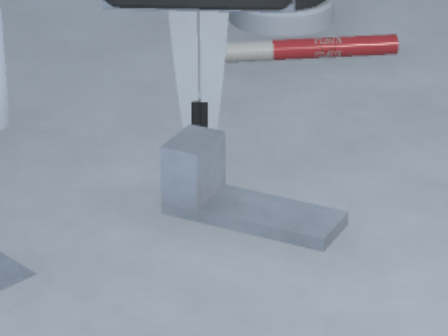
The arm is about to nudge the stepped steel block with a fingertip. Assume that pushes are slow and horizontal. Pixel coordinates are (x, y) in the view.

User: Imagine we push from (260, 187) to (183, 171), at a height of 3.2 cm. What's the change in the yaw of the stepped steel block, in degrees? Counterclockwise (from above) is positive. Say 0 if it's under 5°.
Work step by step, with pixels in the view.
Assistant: In the view, it goes mostly left.
The center of mass is at (224, 189). Projected to the push's height, it's at (224, 166).
The push's line passes below the center of mass.
Pushing left, below the center of mass, turns it clockwise.
Answer: -23
